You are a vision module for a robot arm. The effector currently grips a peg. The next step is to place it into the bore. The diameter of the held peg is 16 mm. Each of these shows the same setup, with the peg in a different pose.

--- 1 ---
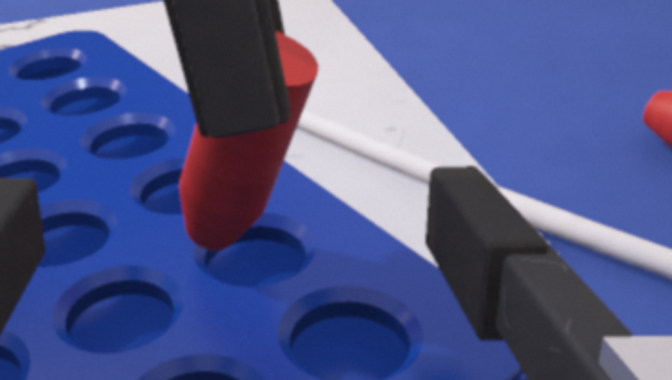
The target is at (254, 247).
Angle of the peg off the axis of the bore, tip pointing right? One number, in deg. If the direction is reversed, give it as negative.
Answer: -19
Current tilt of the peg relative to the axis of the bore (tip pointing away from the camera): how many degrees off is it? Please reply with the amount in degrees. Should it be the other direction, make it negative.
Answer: 9

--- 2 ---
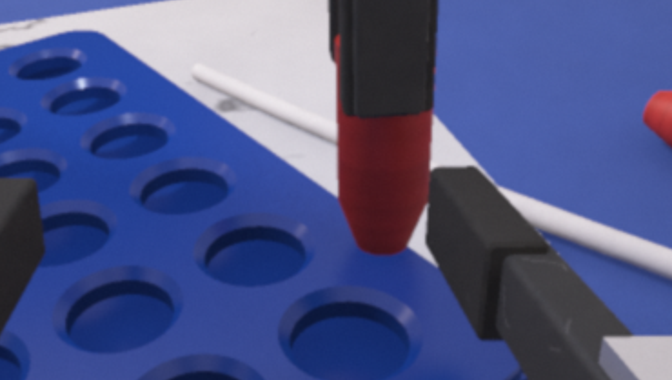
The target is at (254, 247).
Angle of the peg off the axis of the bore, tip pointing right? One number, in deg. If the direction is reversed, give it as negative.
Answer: 1
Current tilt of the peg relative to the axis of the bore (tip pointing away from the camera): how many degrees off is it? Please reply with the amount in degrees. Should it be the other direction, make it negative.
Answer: -4

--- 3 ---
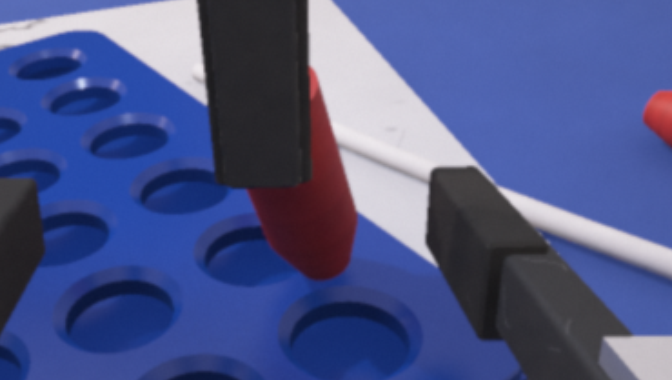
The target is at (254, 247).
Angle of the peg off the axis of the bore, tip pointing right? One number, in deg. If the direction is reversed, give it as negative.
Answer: 13
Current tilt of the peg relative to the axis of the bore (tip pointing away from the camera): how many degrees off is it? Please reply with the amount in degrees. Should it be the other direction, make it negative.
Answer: 11

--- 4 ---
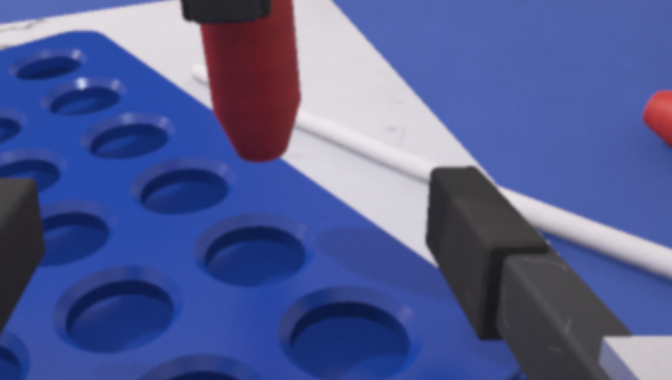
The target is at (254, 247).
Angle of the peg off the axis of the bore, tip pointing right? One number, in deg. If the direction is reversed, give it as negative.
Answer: 3
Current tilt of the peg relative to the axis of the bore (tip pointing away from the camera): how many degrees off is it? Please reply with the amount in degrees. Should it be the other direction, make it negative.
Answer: 0

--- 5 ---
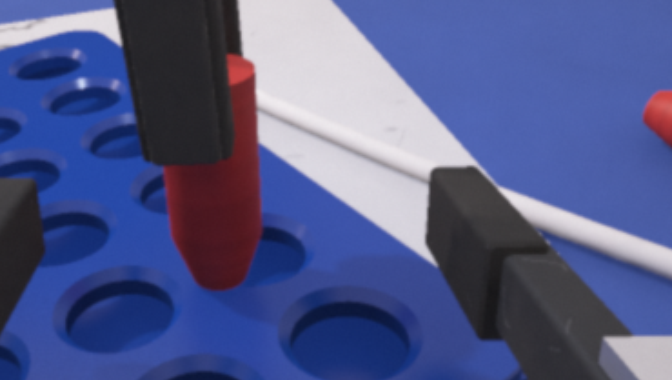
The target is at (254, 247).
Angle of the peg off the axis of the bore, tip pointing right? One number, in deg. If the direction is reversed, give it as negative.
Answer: -1
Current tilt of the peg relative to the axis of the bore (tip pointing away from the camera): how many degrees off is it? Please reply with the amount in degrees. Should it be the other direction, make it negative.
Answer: -4

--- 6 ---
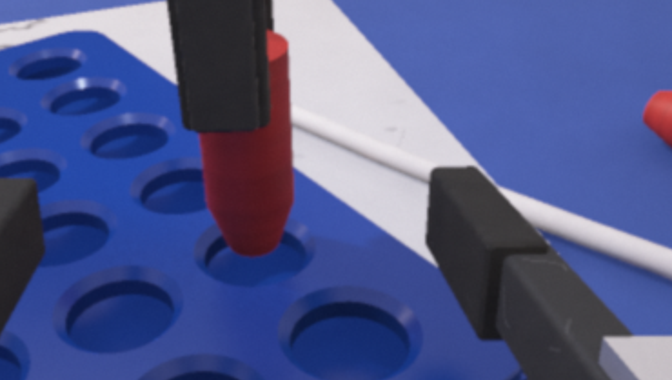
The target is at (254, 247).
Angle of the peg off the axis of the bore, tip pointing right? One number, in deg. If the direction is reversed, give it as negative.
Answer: 0
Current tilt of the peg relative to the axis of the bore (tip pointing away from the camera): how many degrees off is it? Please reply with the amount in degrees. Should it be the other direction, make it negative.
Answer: 0

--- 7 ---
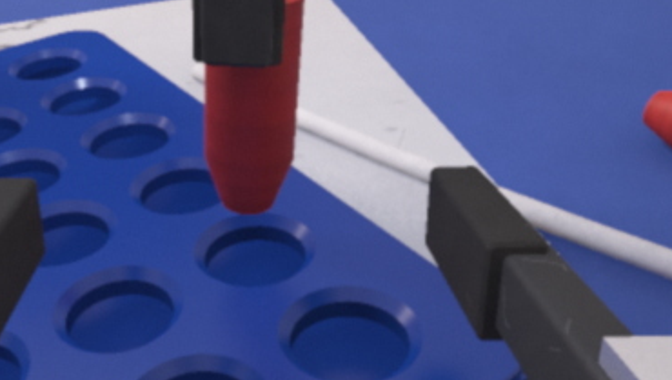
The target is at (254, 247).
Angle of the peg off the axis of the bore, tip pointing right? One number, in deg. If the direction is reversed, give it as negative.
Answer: -6
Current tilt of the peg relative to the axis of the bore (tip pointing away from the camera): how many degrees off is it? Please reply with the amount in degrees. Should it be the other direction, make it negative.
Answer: -3

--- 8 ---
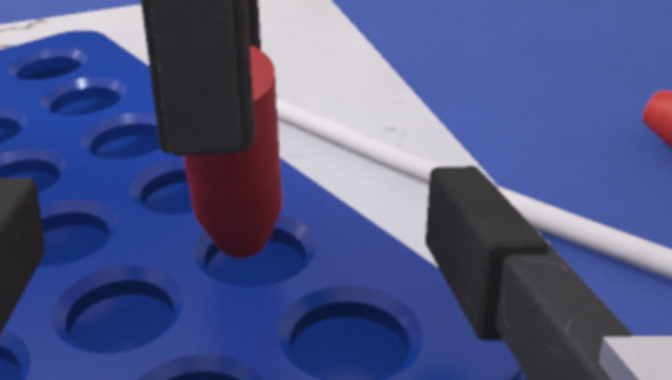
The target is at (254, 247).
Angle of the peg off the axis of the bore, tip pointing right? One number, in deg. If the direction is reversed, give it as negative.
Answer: 1
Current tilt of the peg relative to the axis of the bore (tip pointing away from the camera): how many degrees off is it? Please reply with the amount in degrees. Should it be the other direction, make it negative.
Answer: 14
